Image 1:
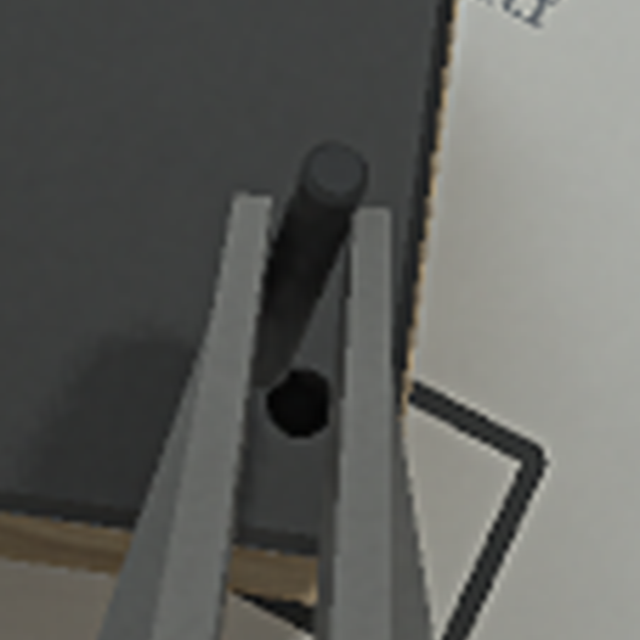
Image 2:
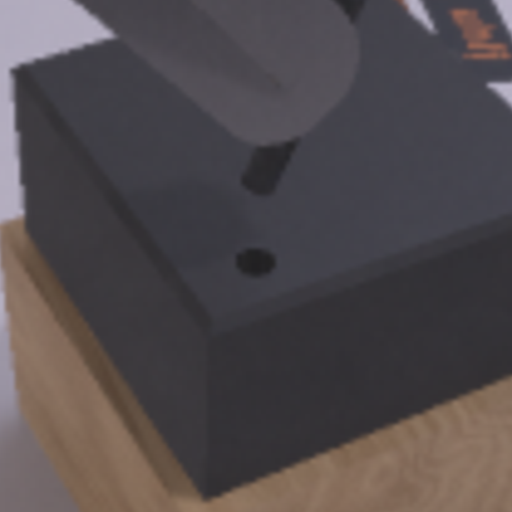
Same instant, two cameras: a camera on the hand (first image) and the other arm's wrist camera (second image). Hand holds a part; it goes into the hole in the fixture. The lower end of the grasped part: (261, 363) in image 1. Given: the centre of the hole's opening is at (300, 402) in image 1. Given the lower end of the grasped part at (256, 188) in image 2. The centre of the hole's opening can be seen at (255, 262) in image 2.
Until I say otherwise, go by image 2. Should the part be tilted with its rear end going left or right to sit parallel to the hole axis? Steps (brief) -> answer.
Tip at (256, 188)
20 mm back along its center line: (320, 51)
If it were straight, that would be at (263, 51)
The difference has a component of 57.7 px right
At about 9.12 px/mm, that's 57.7 / 9.12 = 6.3 mm
Its rear end leans asin(6.3 / 20) = 18° that way, so its tip points left
=> left

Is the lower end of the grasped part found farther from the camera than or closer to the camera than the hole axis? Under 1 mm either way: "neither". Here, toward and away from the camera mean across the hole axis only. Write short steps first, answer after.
Tip at (256, 188), hole at (255, 262)
Gap along the axis ≈ 8.3 mm
Pushed straight in, it lands at (253, 240)
Its miss has a component of 22.1 px farther from the camera
Scale that way ≈ 5.56 px/mm
Offset = 22.1 / 5.56 = 4.0 mm
=> farther

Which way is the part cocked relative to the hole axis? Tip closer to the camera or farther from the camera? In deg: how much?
7° closer

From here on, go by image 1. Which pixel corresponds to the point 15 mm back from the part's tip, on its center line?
(297, 270)

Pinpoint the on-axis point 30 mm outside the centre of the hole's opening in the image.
(332, 373)

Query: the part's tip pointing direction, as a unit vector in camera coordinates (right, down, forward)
[-0.20, 0.61, 0.76]

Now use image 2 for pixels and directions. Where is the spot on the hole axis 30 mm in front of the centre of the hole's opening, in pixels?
(266, 60)

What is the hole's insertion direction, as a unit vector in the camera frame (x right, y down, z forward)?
[-0.07, 0.62, 0.78]

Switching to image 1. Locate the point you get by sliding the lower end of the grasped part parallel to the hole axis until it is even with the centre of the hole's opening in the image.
(255, 371)
